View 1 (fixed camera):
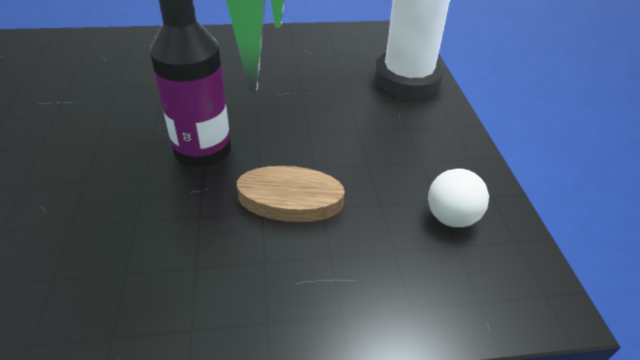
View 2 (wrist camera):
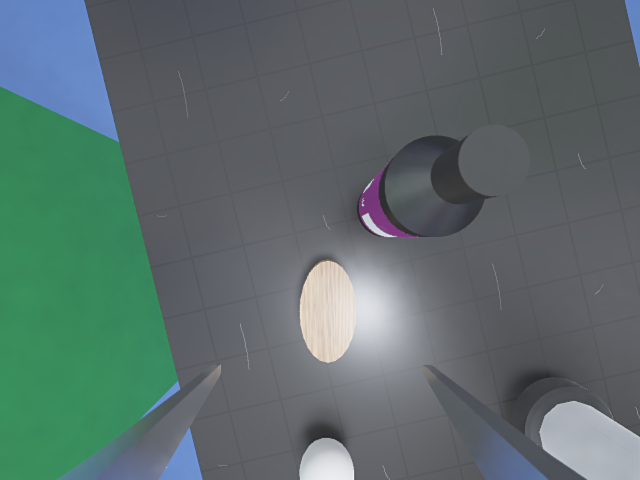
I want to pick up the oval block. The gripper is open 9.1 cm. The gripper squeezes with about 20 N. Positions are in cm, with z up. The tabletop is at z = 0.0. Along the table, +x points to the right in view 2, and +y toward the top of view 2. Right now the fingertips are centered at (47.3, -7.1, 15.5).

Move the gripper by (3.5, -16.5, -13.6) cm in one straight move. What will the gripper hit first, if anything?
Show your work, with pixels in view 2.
Path of the gripper's tip: (321, 368) to (356, 461)
Height above the table: 15.5 cm to 1.9 cm
After 19.8 cm, a finger hits the ball at (306, 461).
Answer: The ball

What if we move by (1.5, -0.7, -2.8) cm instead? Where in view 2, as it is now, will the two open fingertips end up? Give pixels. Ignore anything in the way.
(267, 355) and (429, 355)

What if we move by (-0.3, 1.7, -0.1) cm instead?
(214, 330) and (415, 330)

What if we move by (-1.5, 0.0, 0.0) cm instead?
(187, 368) and (389, 368)

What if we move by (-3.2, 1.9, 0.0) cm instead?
(150, 327) and (351, 327)
